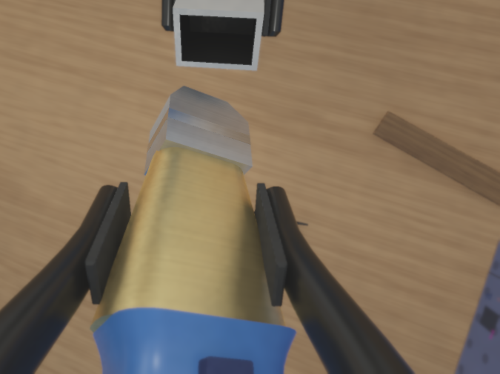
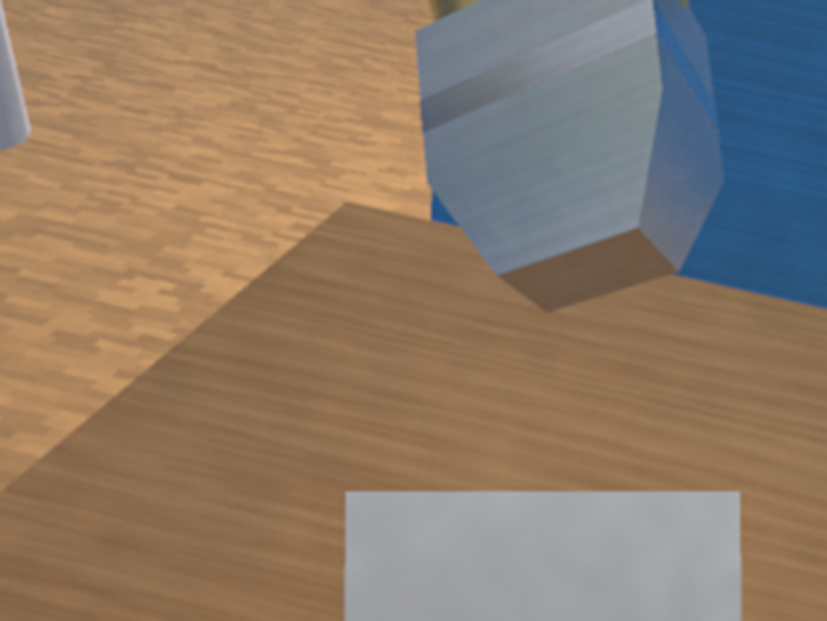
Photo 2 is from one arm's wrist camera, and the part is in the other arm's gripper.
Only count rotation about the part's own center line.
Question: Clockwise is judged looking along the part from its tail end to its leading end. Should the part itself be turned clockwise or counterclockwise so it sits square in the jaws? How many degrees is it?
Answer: Counterclockwise, 26°
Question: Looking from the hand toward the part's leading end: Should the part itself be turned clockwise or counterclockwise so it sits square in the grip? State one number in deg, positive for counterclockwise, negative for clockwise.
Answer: 26
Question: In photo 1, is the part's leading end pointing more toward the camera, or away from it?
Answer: Away
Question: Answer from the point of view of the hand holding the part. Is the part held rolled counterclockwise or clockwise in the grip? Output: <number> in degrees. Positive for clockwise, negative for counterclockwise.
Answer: 26
